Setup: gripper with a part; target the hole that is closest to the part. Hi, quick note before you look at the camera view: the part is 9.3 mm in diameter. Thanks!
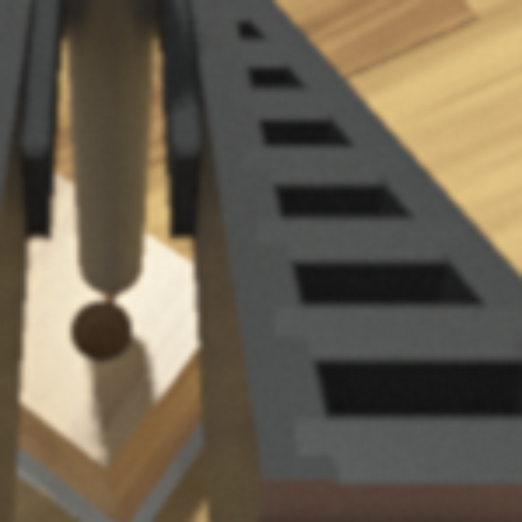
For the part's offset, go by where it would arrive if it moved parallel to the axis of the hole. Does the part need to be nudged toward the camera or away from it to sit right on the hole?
Toward it
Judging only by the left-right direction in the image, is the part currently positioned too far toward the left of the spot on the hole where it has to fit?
No
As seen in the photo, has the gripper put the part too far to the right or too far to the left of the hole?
It has put it too far to the right.
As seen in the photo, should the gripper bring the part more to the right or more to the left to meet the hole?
It should bring it more to the left.
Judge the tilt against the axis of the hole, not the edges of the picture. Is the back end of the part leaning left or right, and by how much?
Right, 4.0°
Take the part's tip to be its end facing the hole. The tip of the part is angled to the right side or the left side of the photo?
It is angled to the left side.
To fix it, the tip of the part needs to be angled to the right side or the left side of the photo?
It needs to be angled to the right side.
